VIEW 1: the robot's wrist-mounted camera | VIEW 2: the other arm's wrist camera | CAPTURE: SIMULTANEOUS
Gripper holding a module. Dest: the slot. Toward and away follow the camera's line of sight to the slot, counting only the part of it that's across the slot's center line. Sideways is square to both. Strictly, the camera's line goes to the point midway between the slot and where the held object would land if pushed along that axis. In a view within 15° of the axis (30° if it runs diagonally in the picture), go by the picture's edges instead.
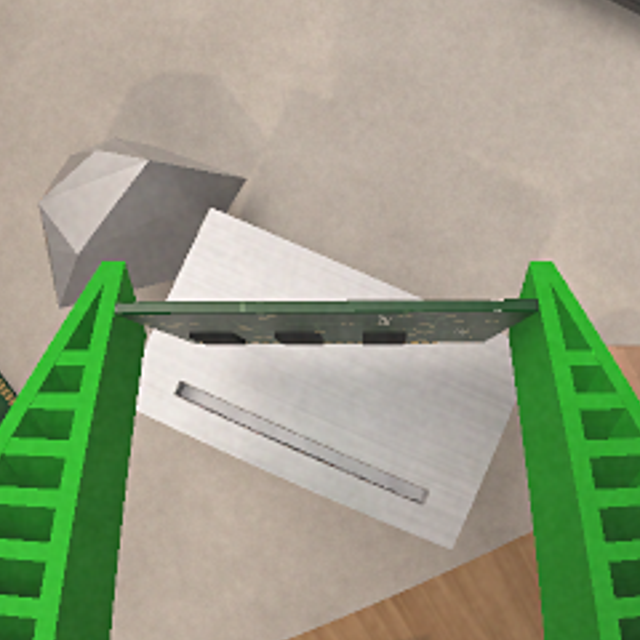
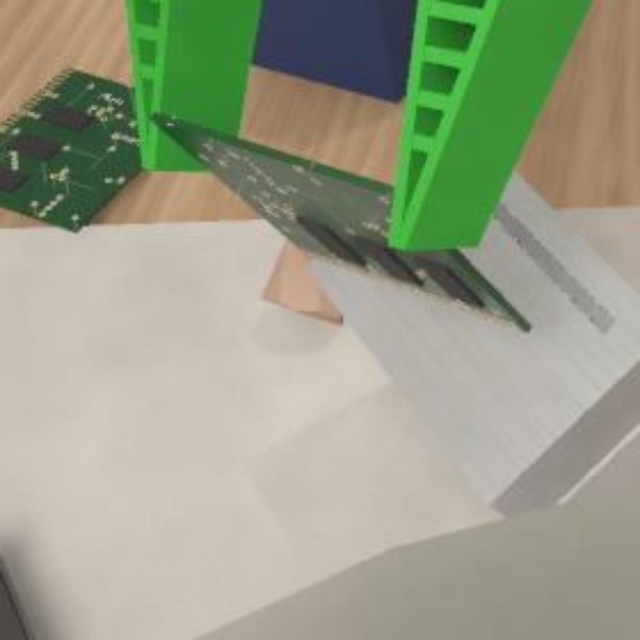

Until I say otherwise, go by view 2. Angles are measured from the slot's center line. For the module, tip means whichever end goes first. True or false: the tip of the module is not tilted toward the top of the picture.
True

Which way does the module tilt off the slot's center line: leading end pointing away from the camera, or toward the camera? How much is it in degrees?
3° away

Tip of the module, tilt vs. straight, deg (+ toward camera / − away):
-3°

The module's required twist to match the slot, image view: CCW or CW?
CW

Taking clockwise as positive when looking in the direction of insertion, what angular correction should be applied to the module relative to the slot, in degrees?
24°
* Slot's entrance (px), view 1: (300, 444)
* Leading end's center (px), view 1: (338, 339)
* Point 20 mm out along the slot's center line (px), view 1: (297, 447)
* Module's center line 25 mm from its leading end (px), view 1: (332, 327)
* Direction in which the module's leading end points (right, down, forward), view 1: [0.05, 0.14, 0.99]
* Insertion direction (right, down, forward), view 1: [0.00, 0.16, 0.99]
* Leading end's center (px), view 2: (413, 289)
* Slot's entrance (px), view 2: (528, 242)
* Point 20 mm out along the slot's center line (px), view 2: (480, 193)
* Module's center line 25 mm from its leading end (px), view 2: (347, 227)
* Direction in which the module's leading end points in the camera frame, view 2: [0.36, 0.45, 0.82]
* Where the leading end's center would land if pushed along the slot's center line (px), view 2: (452, 322)
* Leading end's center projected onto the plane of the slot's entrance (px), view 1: (337, 346)

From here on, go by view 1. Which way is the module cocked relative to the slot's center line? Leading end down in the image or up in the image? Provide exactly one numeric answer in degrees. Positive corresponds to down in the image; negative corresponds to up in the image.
-1

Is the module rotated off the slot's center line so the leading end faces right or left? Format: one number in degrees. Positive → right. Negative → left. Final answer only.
3

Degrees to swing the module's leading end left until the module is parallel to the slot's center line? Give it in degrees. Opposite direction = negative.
3

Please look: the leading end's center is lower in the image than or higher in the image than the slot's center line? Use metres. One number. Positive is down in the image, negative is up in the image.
-0.0203

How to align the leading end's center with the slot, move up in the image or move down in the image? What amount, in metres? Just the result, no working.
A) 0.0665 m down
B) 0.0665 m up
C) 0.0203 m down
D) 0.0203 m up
C
